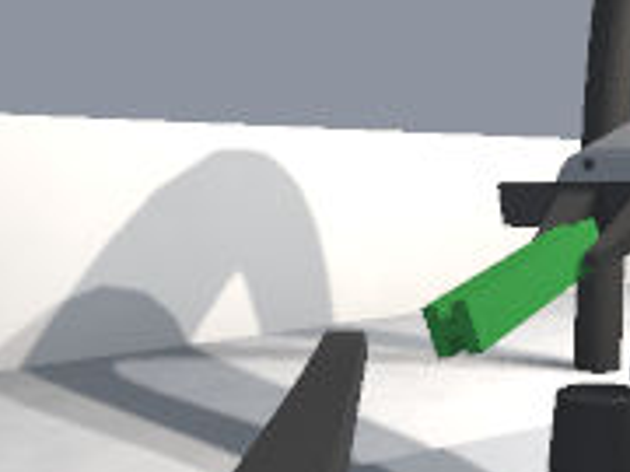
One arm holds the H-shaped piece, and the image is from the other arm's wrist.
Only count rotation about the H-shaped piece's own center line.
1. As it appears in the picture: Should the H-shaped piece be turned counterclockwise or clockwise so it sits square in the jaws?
Clockwise
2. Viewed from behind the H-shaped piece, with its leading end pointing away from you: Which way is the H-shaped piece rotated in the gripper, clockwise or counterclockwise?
Clockwise
